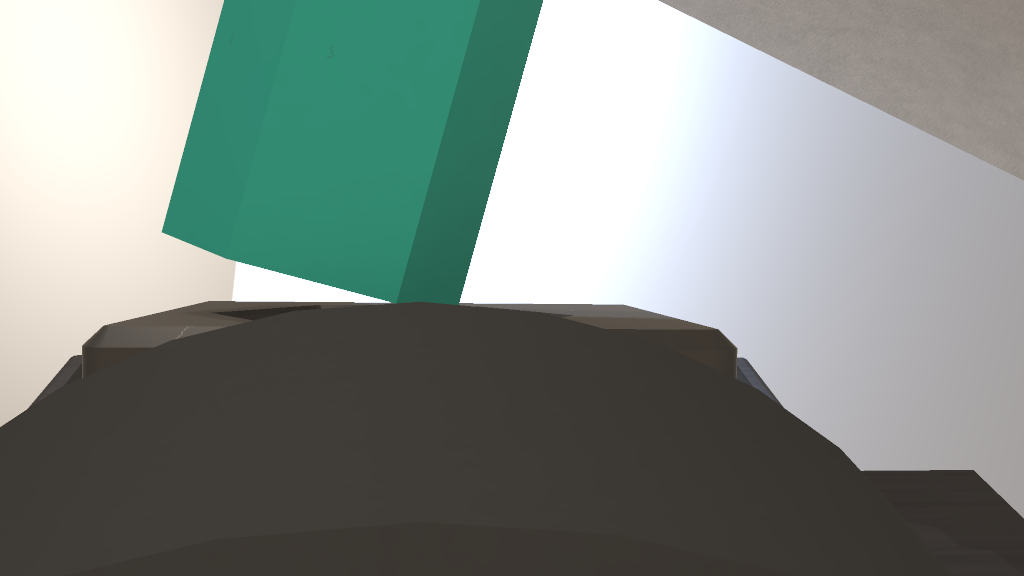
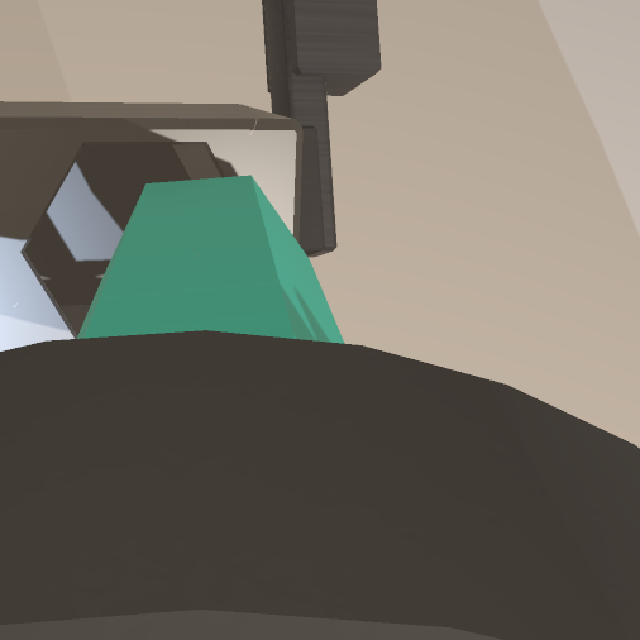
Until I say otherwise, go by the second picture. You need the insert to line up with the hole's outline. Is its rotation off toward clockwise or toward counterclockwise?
It's off toward counterclockwise.

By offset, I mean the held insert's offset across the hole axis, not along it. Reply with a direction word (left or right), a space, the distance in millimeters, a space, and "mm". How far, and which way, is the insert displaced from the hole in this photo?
right 11.0 mm

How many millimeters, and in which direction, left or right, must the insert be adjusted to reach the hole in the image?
11.0 mm, left

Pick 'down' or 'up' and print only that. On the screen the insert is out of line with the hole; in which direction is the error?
down

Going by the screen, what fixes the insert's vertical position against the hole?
Bring it higher

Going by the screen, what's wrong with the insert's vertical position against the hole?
It's low

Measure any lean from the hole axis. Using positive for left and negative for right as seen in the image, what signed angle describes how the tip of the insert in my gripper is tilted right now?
-14.8°
